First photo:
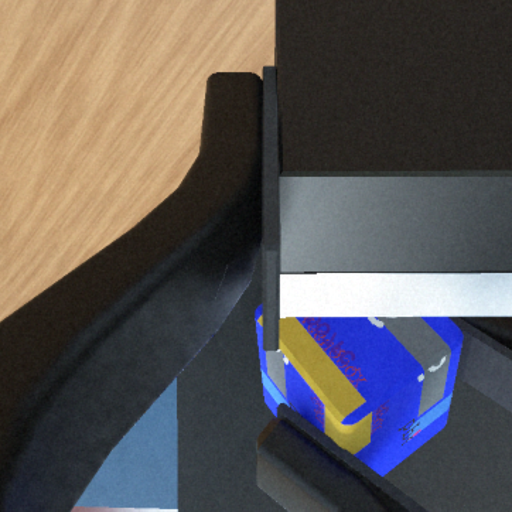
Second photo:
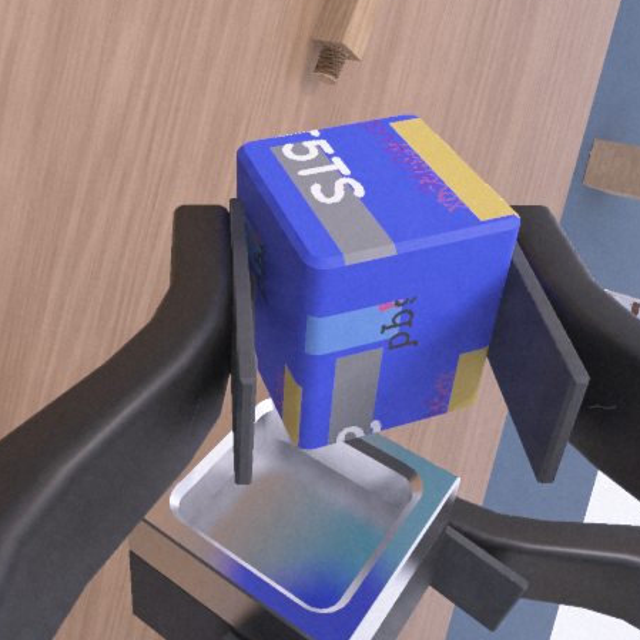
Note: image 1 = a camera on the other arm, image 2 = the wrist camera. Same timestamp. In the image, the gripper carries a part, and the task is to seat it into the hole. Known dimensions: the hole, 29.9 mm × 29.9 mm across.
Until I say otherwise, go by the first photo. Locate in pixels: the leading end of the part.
[357, 321]
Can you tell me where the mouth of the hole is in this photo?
[400, 207]
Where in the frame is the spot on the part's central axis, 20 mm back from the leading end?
[355, 378]
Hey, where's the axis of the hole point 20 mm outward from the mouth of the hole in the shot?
[387, 280]
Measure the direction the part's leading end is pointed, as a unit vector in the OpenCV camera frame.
[-0.04, -0.74, -0.67]
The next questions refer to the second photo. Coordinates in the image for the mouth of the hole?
[298, 491]
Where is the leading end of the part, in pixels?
[349, 361]
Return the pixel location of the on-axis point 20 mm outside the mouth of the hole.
[308, 406]
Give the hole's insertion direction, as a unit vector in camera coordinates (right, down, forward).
[-0.03, 0.83, 0.56]
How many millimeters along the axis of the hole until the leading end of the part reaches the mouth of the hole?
27.6 mm
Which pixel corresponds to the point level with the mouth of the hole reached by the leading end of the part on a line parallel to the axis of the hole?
[331, 482]
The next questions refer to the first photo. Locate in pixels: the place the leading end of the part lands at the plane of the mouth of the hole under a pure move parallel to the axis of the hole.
[371, 224]
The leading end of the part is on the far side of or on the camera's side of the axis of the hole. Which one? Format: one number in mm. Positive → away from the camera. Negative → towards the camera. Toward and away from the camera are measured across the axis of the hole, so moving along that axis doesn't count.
-4.4
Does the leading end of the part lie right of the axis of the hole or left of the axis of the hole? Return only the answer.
Left
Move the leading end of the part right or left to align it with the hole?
Right
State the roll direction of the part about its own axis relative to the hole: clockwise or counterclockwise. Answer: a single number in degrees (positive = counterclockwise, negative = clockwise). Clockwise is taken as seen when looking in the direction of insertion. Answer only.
-35
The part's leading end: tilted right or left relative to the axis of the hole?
Left
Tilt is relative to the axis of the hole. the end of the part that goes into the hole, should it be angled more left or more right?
right
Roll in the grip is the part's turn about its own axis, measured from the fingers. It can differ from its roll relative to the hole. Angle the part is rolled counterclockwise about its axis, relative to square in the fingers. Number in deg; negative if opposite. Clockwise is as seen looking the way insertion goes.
17
